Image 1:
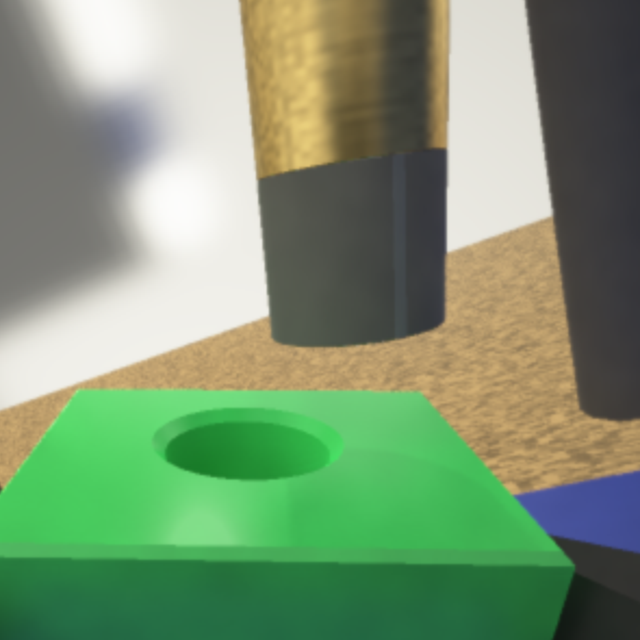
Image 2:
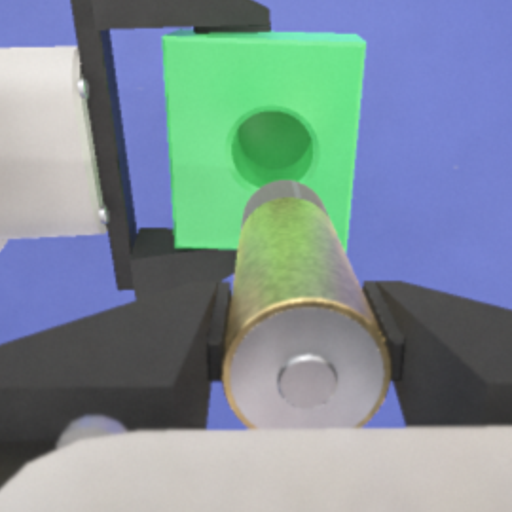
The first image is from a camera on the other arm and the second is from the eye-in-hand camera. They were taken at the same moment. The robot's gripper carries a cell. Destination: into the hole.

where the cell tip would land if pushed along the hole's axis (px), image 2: [285, 201]
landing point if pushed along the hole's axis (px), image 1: [345, 428]
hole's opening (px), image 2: [272, 153]
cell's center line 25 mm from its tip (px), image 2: [289, 255]
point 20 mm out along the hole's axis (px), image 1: [251, 277]
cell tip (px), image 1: [355, 329]
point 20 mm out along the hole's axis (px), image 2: [268, 178]
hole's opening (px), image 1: [247, 438]

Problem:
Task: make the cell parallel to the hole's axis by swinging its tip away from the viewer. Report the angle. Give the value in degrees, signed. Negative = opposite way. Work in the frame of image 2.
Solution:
-8

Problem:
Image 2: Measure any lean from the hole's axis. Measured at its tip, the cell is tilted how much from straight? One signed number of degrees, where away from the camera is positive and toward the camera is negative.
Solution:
+8°

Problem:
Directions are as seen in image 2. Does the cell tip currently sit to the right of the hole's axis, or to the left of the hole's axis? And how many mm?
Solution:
4 mm right
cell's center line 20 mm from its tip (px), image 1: [347, 149]
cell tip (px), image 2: [284, 221]

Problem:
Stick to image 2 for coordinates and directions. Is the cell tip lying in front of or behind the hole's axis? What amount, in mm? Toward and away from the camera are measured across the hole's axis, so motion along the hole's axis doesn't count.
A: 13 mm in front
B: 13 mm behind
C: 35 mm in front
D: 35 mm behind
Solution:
B

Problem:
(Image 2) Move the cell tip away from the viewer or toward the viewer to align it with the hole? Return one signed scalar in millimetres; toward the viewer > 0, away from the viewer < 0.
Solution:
13

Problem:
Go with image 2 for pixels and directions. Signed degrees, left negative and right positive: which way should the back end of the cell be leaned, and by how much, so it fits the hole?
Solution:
-3°

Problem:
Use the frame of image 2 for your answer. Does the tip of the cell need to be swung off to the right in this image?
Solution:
Yes.
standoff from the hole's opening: 13 mm
